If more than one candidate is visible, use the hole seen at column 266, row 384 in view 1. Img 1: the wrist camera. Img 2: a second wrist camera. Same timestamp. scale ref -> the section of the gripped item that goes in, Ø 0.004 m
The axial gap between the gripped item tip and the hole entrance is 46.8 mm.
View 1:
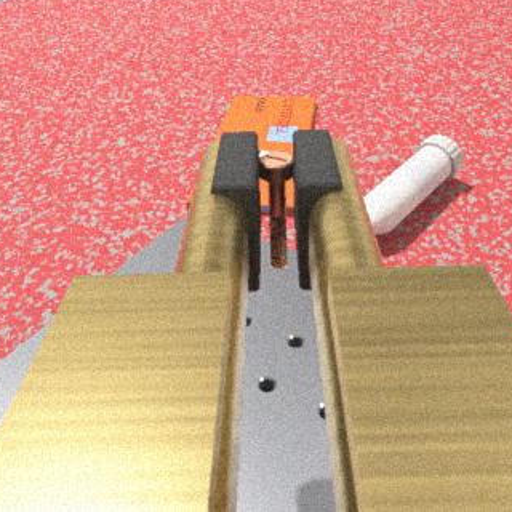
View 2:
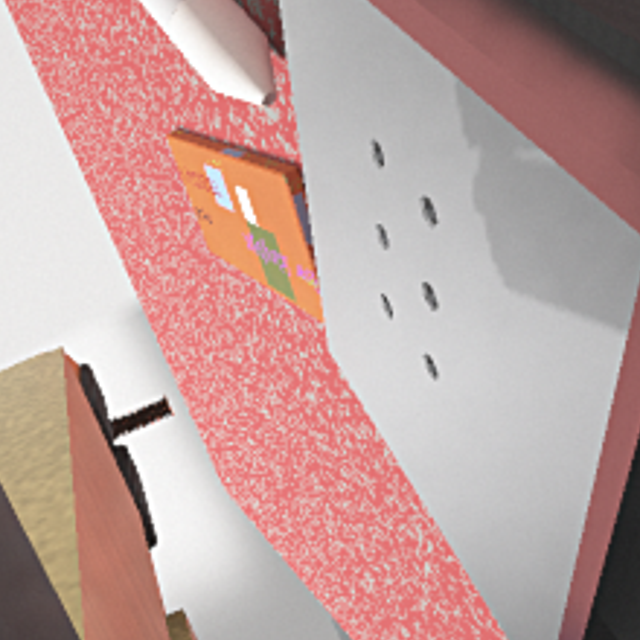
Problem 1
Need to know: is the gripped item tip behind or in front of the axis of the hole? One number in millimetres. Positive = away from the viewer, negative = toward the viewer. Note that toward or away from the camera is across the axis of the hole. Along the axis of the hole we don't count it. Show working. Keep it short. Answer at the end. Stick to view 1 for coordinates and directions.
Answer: View 1: tip at (279, 263), hole at (266, 384)
View 2: tip at (169, 405), hole at (429, 296)
Let g be the gap along the axis, d the offset away from view 1's camera, and s the offset to the right in view 1
s ≈ 2.6 mm
In view 1 it looks 24.3 mm out along the axis: 0.69 g + 0.72 d - 0.01 s = 24.3
In view 2 it looks 41.0 mm out along the axis: 0.95 g + 0.29 d - 0.1 s = 41.0
Solving: g = 46.8 mm, d = -11.1 mm
So: -11.1
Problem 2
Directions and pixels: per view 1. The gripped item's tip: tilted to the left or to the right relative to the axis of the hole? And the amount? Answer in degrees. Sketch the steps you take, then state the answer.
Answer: Tip at (279, 263)
20 mm back along its center line: (276, 185)
If it were straight, that would be at (280, 185)
The difference has a component of 3.6 px to the left
At about 4.63 px/mm, that's 3.6 / 4.63 = 0.8 mm
Its tail end leans asin(0.8 / 20) = 2° that way, so its tip points to the right
So: right, 2°
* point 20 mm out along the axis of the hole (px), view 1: (267, 324)
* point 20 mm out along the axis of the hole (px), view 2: (314, 340)
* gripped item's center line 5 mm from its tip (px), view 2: (141, 417)
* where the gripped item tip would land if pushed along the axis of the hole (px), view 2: (457, 295)
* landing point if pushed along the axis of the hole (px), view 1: (276, 421)
